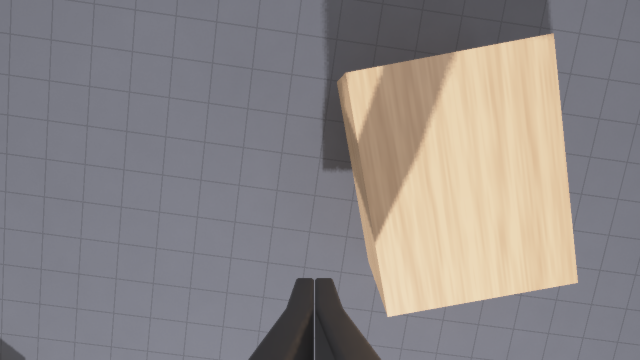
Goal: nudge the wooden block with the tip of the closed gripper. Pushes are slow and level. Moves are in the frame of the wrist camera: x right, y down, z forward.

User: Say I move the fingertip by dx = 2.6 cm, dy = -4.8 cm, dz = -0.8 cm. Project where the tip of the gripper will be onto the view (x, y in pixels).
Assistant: (399, 159)

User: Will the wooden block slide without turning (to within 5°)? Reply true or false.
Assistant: false
